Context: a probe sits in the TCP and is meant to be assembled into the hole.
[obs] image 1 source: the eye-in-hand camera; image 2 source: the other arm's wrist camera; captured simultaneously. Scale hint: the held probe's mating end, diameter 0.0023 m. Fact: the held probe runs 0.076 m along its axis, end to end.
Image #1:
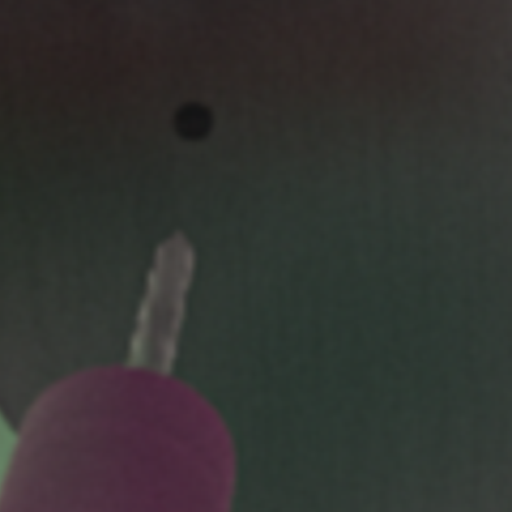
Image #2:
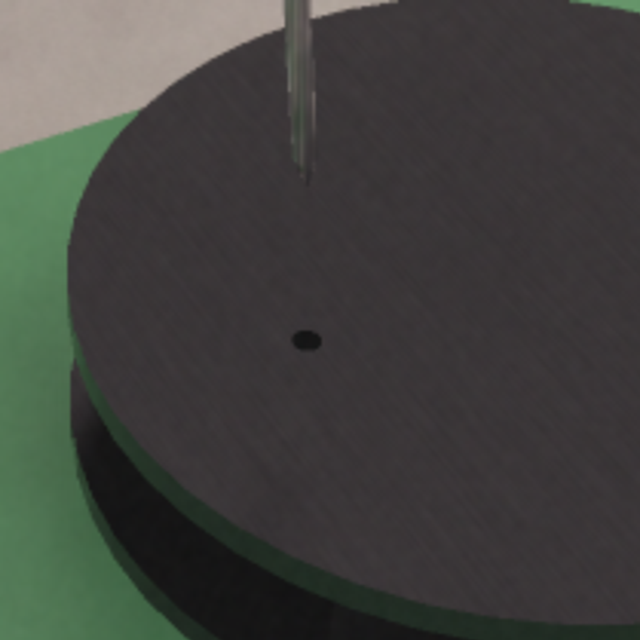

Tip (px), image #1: (180, 234)
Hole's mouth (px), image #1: (193, 122)
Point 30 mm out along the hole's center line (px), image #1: (212, 311)
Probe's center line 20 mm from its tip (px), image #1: (143, 387)
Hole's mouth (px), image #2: (306, 340)
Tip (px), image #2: (306, 184)
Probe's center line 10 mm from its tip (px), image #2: (301, 97)
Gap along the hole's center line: 19.7 mm
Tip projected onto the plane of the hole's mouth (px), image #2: (291, 343)
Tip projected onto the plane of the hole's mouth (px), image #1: (171, 119)
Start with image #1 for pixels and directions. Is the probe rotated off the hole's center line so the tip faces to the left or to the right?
Right
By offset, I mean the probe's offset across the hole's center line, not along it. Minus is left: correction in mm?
1.5 mm
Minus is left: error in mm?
-1.5 mm
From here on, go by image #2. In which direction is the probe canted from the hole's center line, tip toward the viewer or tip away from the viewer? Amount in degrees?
3° away
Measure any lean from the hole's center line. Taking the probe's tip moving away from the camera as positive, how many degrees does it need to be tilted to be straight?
-3°
